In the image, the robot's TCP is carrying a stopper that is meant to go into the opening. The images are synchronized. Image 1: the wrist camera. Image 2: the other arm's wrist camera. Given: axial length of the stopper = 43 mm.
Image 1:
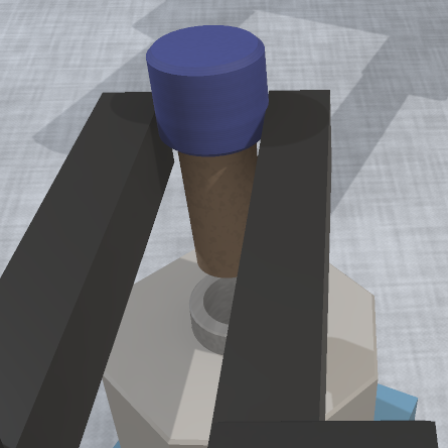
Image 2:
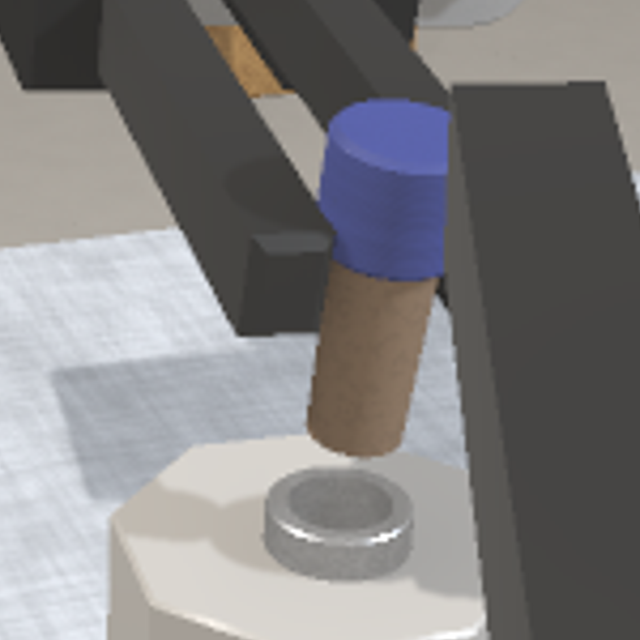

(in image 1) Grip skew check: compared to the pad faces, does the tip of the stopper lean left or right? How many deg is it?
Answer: 0°

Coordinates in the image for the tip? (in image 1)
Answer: (230, 257)

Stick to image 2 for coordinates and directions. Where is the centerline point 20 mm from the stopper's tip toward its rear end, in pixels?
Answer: (378, 299)

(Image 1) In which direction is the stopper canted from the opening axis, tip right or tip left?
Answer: right

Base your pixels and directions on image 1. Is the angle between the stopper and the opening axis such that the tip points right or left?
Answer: right

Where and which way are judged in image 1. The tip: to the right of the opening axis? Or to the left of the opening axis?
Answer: left

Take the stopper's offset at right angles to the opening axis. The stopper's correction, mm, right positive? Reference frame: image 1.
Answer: 1 mm

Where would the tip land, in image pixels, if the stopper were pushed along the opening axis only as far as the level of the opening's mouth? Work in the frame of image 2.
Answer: (348, 502)

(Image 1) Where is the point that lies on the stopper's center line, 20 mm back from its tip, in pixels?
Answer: (219, 168)

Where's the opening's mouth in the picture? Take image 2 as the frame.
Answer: (340, 502)

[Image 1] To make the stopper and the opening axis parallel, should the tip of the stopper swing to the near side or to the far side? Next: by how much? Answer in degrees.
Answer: 6° to the far side

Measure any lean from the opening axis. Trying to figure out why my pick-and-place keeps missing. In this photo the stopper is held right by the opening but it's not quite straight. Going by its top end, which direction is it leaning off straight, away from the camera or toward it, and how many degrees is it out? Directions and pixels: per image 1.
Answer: Away from the camera, 6°

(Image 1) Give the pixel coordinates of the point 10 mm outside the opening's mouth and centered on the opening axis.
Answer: (236, 263)

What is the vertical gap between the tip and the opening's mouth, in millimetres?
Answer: 11

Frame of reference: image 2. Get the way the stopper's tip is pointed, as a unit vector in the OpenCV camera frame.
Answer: [-0.13, 0.81, 0.57]

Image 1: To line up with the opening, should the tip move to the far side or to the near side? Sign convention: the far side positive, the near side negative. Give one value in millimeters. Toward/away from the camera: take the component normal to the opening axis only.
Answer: -1

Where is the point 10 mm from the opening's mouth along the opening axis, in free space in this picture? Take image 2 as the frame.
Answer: (345, 437)

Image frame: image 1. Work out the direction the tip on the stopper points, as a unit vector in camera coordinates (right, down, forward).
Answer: [0.02, 0.80, 0.60]

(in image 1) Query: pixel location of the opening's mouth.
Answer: (238, 298)

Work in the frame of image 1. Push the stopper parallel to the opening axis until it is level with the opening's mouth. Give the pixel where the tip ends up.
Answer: (234, 297)

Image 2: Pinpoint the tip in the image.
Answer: (354, 429)
